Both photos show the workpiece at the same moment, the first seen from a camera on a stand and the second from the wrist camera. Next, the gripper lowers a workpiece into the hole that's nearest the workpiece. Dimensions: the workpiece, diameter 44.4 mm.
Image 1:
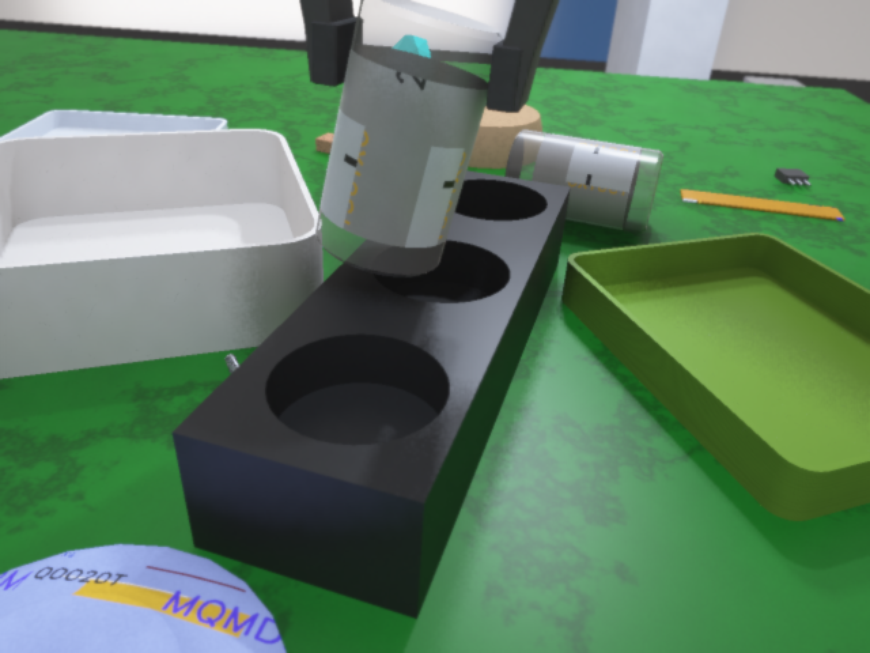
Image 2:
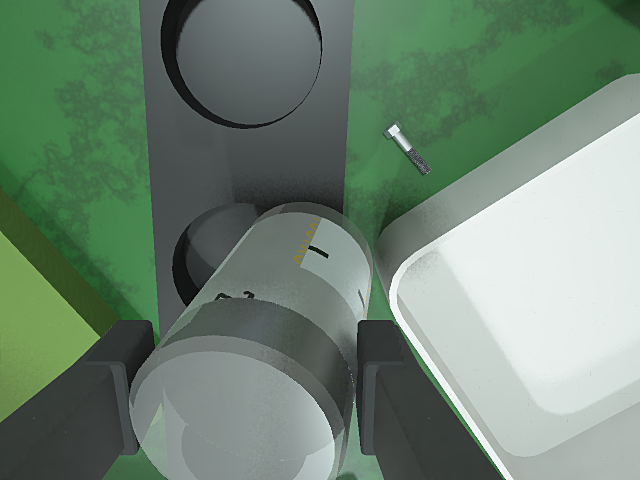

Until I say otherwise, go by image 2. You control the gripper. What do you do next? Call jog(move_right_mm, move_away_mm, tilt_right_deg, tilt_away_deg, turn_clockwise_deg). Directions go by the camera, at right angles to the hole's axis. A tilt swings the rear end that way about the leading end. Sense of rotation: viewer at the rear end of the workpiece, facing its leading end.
jog(-20.8, 9.4, 9, -8, 0)
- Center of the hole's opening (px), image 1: x=441, y=268
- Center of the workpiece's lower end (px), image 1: x=377, y=249
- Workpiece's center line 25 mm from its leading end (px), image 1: x=393, y=181
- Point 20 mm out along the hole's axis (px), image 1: x=444, y=215
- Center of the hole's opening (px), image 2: x=243, y=271
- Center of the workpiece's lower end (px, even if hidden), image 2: x=307, y=262
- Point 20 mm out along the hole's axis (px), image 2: x=235, y=294
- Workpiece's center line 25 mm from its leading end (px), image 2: x=291, y=300
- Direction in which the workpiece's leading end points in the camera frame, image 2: [0.16, -0.39, 0.91]
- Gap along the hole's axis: 5.9 mm
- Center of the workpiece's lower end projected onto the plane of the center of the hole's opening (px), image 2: x=307, y=257
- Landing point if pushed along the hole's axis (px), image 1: x=377, y=264
